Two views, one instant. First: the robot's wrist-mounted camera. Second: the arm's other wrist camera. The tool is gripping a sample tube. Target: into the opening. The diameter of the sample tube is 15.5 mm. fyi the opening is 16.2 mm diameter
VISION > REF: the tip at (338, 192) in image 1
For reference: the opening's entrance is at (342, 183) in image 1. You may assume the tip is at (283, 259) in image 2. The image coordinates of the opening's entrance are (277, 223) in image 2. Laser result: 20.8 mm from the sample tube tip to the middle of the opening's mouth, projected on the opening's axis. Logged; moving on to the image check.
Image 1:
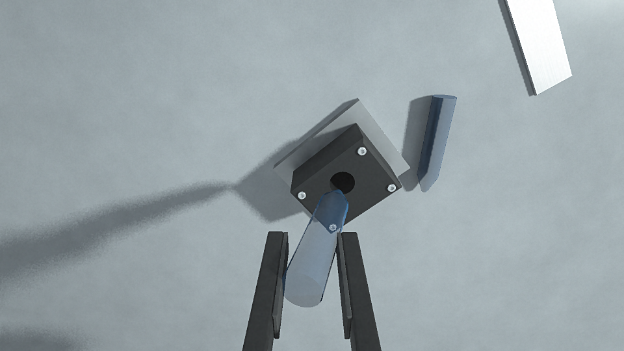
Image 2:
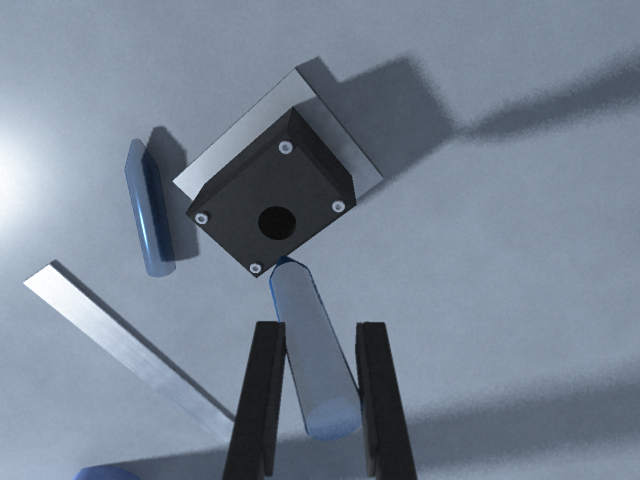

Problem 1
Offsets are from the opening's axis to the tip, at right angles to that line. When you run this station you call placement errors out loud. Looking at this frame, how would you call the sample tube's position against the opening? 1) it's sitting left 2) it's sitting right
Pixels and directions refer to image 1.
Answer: 1
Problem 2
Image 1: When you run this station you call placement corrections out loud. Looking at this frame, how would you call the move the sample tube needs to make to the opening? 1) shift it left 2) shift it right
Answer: 2
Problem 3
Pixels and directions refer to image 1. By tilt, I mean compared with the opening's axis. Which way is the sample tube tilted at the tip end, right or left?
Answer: Right
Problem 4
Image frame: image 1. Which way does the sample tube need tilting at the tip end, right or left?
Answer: Left
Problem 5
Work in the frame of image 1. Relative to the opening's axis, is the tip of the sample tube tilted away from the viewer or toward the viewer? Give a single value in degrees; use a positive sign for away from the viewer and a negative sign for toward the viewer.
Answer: 3
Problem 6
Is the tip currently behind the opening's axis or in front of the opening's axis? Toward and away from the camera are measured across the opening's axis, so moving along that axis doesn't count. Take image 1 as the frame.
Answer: in front
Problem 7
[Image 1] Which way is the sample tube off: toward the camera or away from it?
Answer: Toward the camera, 5.6 mm.
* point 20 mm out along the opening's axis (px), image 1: (345, 199)
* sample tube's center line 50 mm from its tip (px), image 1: (317, 248)
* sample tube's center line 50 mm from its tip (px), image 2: (313, 351)
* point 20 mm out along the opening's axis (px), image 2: (272, 247)
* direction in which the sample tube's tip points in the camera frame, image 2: [-0.24, -0.49, 0.84]
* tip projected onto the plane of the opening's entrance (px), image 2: (287, 233)
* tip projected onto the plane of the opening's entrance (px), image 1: (335, 176)
